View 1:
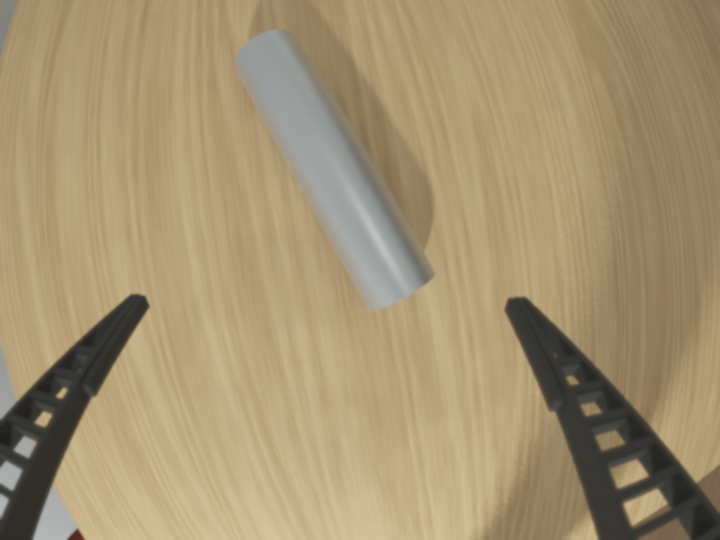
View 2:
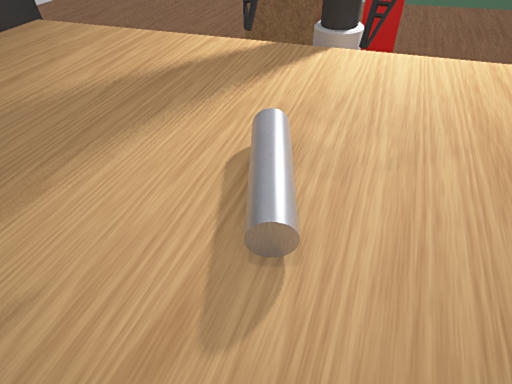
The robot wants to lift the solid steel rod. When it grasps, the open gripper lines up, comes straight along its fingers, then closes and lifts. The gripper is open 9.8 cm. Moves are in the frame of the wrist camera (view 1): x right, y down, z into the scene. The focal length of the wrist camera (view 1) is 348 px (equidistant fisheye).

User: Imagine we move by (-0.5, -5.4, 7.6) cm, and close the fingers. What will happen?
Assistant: It slips out of the fingers as they lift.

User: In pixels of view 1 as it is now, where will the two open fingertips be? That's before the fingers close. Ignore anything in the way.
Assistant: (230, 179) and (429, 176)

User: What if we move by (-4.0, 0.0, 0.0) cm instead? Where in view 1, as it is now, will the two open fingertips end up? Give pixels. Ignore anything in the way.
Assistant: (61, 295) and (354, 305)

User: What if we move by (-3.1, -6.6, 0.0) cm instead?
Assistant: (96, 103) and (386, 67)

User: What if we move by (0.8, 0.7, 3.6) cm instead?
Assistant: (220, 311) and (484, 312)

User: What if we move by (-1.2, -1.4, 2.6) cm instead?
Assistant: (161, 255) and (439, 254)
